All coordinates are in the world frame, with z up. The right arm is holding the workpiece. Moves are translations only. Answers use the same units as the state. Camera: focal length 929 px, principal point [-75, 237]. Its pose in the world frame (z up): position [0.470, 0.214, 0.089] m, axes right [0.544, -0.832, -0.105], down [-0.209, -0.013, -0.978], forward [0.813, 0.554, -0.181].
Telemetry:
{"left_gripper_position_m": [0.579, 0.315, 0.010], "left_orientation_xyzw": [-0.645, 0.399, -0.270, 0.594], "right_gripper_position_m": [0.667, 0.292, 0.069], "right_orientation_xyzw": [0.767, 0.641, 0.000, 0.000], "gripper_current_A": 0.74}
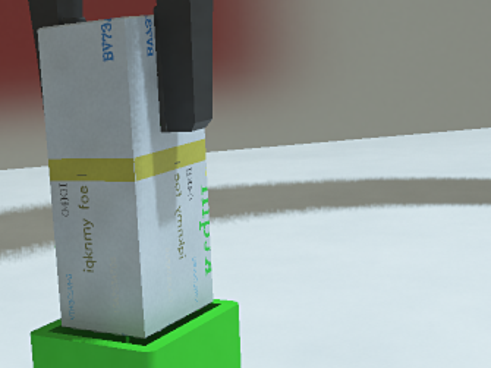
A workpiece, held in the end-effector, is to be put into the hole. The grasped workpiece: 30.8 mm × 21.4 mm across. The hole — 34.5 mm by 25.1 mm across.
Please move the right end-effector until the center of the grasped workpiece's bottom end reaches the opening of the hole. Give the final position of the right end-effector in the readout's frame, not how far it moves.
[0.665, 0.292, 0.069]
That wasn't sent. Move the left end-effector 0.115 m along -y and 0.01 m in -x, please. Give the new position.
[0.569, 0.200, 0.010]
